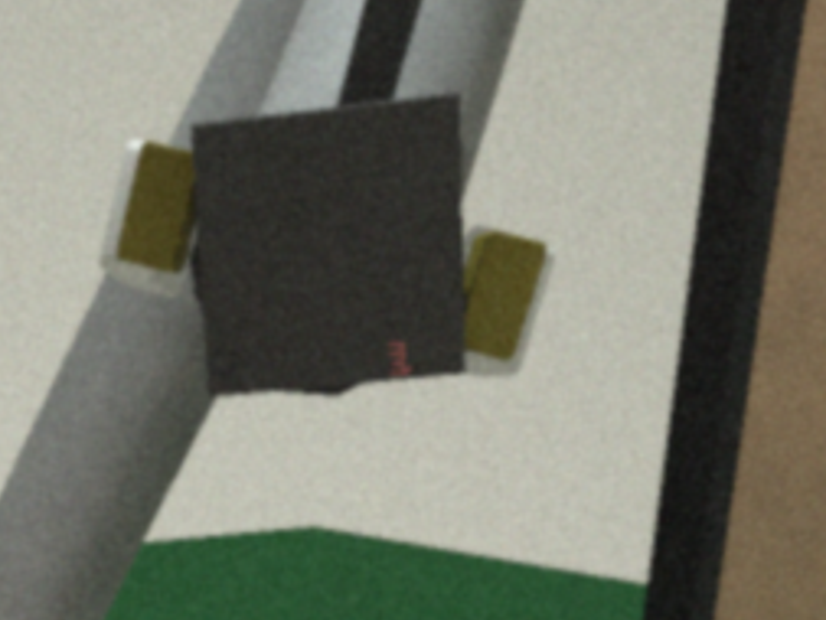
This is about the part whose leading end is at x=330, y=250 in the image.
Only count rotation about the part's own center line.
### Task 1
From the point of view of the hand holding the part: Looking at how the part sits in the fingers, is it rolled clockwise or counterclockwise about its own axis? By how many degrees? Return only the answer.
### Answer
Clockwise, 19°
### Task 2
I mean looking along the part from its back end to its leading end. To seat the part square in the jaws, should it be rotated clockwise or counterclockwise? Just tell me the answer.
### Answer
Counterclockwise
